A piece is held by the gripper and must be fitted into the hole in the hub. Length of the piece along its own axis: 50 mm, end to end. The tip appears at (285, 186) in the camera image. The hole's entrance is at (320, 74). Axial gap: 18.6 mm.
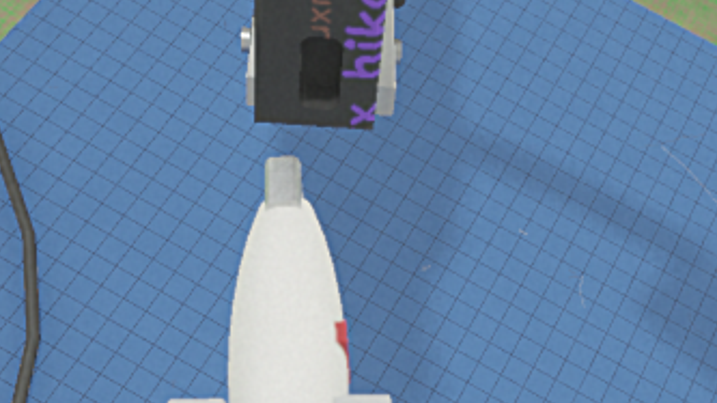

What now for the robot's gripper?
Tilt the piece's tail end 3 degrees left, pivoting on its tip. Roll it 7 degrees clockwise, as seen from its tail end. Move the piece 3.5 mm right and 3.5 mm to the near side. Then guide it straight in.
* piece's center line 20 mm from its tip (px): (287, 306)
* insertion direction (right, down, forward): [-0.02, -0.76, 0.65]
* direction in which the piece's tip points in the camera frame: [-0.08, -0.75, 0.66]
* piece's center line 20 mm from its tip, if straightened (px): (277, 308)
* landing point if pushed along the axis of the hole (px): (292, 93)
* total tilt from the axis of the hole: 3 degrees
